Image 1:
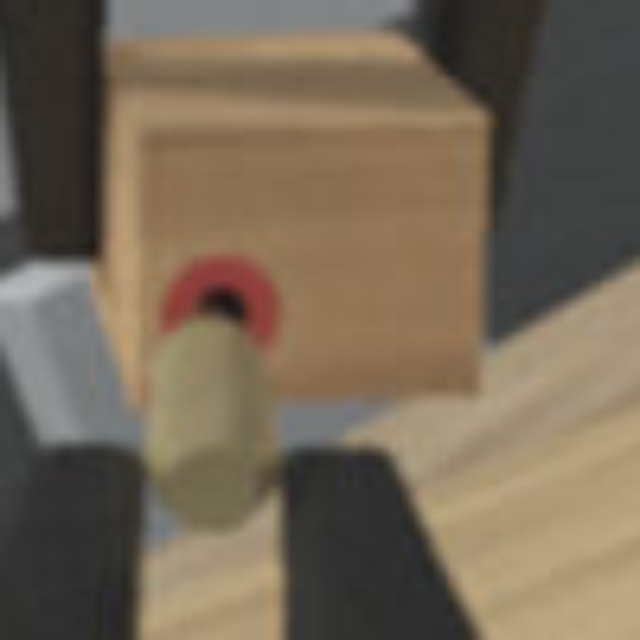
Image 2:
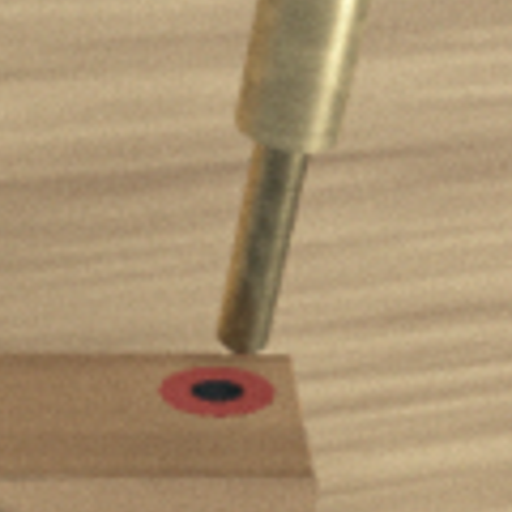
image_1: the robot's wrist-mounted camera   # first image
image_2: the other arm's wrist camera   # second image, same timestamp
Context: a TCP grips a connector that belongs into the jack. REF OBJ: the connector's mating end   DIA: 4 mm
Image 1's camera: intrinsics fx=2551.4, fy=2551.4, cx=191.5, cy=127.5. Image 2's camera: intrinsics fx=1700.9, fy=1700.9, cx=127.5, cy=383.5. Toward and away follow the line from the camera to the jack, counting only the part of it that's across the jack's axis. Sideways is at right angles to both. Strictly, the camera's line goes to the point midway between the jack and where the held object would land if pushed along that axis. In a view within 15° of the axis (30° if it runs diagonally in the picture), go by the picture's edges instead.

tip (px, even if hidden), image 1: [206, 330]
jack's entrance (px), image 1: [220, 313]
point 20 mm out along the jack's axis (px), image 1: [268, 407]
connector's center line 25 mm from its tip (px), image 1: [209, 396]
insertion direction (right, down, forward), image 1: [-0.14, -0.24, 0.96]
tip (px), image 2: [239, 344]
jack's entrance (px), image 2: [217, 391]
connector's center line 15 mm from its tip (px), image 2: [278, 166]
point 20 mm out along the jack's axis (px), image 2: [224, 135]
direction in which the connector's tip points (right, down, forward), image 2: [-0.14, 0.82, 0.56]
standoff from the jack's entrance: 3.8 mm
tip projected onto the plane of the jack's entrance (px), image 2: [238, 391]
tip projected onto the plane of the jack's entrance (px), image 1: [199, 314]
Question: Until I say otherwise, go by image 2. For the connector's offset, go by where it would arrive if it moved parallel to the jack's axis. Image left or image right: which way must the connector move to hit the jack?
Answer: Image left
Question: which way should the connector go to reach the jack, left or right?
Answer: left
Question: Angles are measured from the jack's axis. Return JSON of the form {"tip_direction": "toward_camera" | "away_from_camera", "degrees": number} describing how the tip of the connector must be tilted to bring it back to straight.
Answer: {"tip_direction": "toward_camera", "degrees": 9}
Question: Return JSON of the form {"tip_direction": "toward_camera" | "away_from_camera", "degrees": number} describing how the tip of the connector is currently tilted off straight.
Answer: {"tip_direction": "away_from_camera", "degrees": 9}
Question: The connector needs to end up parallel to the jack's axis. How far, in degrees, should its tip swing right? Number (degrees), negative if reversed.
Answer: 9
